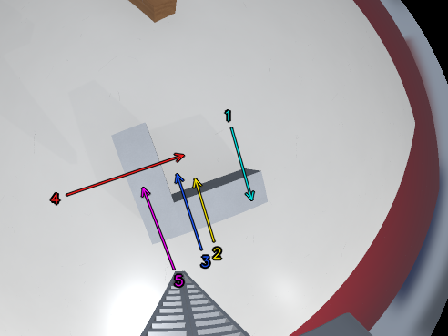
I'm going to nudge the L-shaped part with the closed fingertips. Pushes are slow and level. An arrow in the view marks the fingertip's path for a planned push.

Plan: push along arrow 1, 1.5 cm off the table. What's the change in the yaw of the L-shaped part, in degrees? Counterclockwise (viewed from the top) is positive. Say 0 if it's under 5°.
-22

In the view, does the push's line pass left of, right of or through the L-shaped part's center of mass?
Right of it

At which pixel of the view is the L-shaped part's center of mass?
(182, 190)

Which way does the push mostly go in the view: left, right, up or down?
down

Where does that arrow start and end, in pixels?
From (231, 128) to (251, 199)
